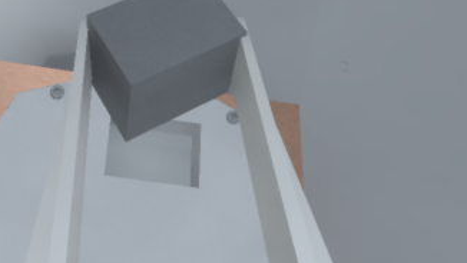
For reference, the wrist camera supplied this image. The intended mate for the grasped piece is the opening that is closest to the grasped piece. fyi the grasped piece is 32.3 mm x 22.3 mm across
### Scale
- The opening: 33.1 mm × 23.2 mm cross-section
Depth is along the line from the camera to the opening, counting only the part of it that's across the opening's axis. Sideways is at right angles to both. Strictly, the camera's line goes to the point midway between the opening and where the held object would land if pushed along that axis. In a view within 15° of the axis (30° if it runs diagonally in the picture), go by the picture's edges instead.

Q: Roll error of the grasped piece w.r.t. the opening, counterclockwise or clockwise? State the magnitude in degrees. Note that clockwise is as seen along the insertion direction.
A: 33 degrees counterclockwise

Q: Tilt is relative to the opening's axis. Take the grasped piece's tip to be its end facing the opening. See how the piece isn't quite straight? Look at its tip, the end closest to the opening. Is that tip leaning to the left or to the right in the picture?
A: Right

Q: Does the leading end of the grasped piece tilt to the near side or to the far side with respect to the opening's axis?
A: near side

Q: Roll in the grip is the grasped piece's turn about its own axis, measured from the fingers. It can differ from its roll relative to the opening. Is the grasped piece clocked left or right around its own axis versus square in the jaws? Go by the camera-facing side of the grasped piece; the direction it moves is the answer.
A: right

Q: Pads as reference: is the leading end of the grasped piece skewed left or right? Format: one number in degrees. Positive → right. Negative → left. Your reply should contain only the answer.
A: -3
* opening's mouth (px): (154,148)
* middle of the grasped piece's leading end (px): (157,84)
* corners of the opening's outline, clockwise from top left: (111,111), (201,123), (199,188), (103,175)
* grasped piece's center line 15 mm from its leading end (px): (162,54)
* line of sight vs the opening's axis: 20 degrees
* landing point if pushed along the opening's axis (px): (128,145)
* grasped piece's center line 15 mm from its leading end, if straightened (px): (168,61)
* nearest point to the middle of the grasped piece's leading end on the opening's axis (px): (190,88)
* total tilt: 10 degrees
